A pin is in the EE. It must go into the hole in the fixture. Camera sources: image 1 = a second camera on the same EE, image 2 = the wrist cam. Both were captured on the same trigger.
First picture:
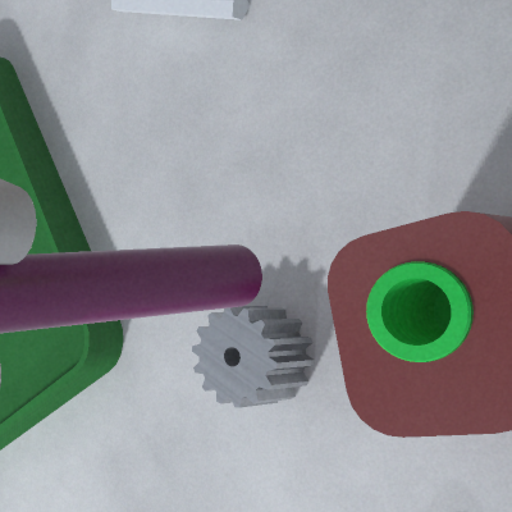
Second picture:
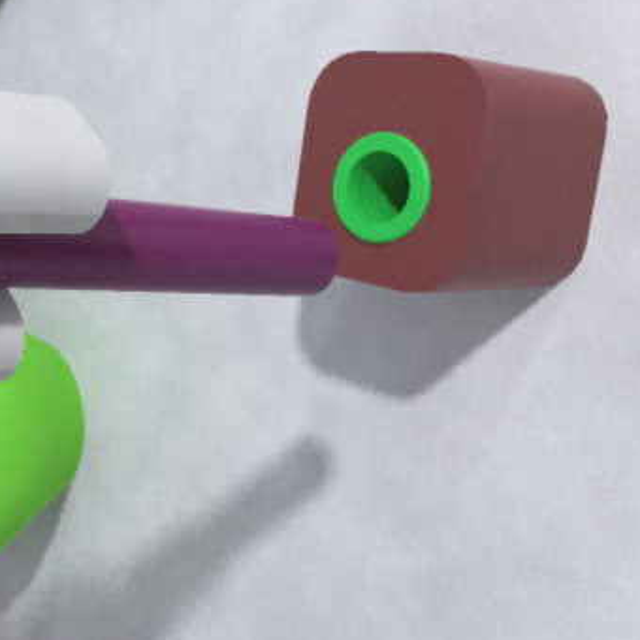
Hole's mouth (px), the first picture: (415, 311)
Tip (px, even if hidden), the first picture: (241, 275)
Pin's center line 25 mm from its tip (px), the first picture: (152, 282)
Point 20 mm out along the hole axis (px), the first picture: (363, 313)
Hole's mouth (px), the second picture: (377, 187)
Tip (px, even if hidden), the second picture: (311, 258)
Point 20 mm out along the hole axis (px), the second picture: (308, 184)
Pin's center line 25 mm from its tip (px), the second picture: (207, 251)
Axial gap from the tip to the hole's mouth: 35.2 mm
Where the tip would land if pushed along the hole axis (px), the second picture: (439, 256)
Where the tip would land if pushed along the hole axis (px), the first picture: (338, 277)
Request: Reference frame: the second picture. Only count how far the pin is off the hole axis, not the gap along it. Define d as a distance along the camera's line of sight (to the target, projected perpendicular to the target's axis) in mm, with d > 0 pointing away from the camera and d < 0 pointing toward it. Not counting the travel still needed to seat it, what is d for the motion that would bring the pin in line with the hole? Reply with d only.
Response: 13.6
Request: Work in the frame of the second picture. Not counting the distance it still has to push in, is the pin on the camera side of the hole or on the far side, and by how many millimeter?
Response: On the camera side, 13.6 mm.
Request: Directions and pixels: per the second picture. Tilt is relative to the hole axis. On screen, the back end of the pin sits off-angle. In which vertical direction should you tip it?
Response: Down
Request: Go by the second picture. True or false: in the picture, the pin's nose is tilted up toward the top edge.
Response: False
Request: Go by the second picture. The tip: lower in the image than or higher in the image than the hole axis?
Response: Lower
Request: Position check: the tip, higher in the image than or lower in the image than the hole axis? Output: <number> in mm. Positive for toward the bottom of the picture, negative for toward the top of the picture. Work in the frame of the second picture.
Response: 12.7
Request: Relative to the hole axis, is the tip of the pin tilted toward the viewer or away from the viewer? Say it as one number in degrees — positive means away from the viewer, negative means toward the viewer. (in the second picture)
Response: 3
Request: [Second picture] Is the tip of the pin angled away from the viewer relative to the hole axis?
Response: Yes
